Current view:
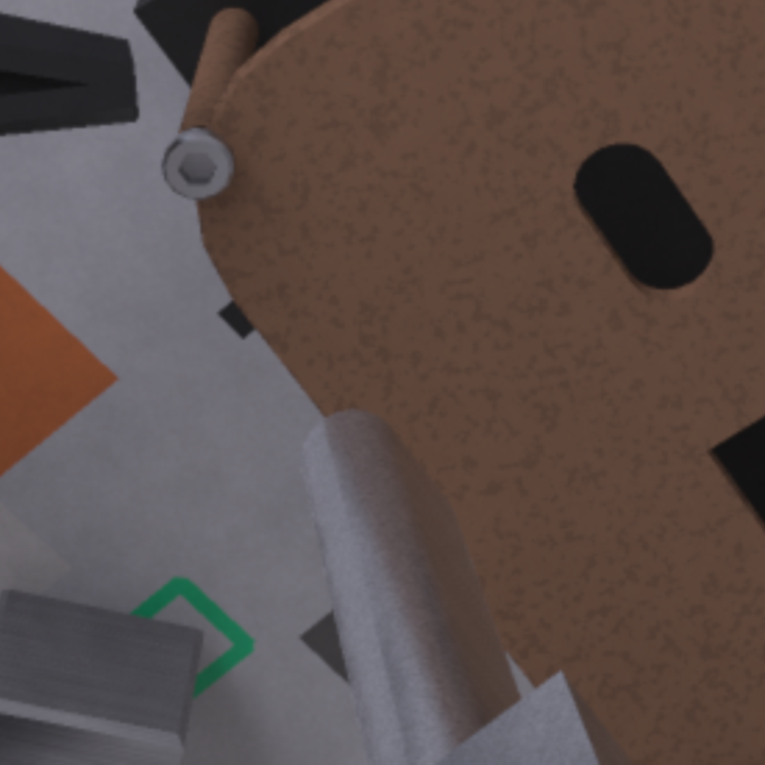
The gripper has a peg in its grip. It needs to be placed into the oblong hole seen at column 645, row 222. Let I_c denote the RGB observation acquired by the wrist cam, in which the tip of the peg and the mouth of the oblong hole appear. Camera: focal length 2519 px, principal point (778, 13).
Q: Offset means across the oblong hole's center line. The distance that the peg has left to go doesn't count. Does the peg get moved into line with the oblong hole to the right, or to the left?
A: right

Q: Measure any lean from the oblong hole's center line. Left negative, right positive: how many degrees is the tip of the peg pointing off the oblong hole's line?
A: -8°

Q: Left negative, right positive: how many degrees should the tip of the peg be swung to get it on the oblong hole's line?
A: 8°

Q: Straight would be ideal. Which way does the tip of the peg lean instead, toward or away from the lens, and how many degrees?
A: Away from the lens, 5°

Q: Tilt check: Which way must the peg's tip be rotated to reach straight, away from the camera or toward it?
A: The tip must be rotated 5° toward the camera.

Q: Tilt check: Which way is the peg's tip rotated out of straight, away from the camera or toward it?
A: The tip is rotated 5° away from the camera.

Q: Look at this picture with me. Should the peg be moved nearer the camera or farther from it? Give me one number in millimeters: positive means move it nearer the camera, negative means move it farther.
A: +13.8 mm

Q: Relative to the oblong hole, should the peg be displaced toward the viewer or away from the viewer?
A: Toward the viewer

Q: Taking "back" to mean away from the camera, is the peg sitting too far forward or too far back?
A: too far back
